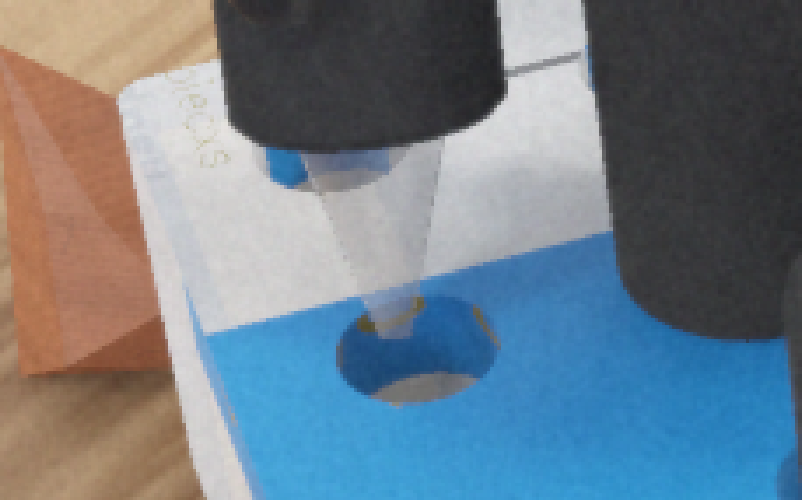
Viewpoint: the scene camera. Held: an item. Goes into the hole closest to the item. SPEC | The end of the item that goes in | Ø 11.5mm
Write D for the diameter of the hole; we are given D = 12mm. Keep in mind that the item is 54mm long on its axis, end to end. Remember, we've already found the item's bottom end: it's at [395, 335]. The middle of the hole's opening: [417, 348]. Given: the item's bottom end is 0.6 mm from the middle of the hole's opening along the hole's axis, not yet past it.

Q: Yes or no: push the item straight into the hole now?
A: No. Swing the item's top 3° left and 23° towards the camera, pivoting on its leading end. Shift the item 1 mm right and 1 mm towards the camera. Then guide it straight in.
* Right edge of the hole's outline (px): [499, 335]
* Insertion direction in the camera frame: [0.06, 0.67, 0.74]
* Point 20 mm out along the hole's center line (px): [380, 129]
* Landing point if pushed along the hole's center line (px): [396, 341]
